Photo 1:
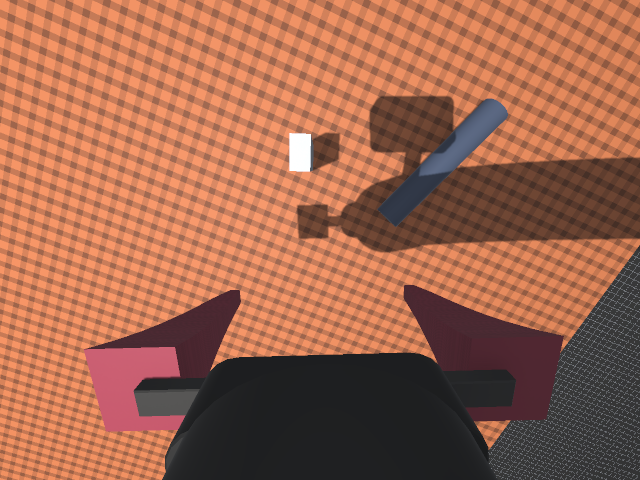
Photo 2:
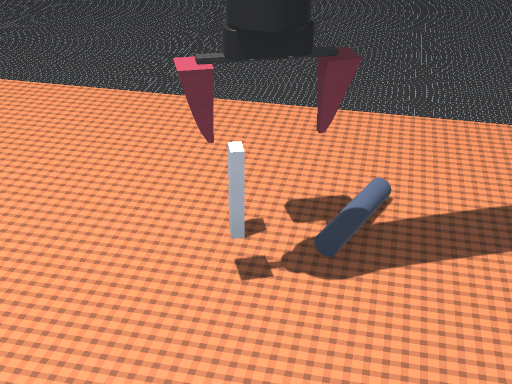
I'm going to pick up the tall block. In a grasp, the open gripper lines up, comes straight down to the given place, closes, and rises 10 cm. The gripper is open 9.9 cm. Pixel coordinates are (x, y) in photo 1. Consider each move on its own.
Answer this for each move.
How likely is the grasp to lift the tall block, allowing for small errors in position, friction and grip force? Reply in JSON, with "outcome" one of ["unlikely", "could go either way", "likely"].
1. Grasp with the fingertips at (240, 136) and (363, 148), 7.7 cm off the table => {"outcome": "likely"}
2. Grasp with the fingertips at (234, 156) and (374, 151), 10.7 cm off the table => {"outcome": "could go either way"}
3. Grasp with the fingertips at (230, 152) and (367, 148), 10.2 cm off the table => {"outcome": "likely"}
